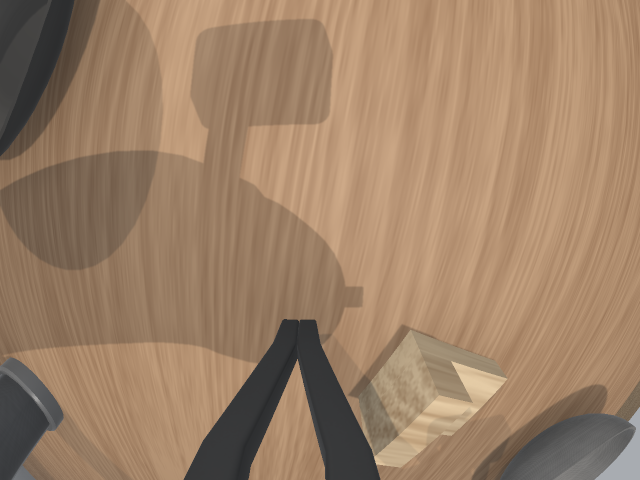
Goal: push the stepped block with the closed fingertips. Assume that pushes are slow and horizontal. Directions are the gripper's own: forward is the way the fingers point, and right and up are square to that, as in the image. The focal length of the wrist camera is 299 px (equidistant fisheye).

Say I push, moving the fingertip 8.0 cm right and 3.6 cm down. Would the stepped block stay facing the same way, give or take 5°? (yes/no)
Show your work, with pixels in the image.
The push goes from (299, 329) to (446, 375).
In the image, it goes mostly right.
The center of mass is at (427, 397). Projected to the push's height, it's at (424, 389).
The push's line passes above the center of mass.
Pushing right, above the center of mass, turns it clockwise.
Answer: no

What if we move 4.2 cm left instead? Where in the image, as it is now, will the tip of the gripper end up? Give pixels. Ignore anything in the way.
(214, 325)

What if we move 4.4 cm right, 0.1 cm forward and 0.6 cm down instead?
(390, 336)

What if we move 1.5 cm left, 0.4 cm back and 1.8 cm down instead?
(269, 363)
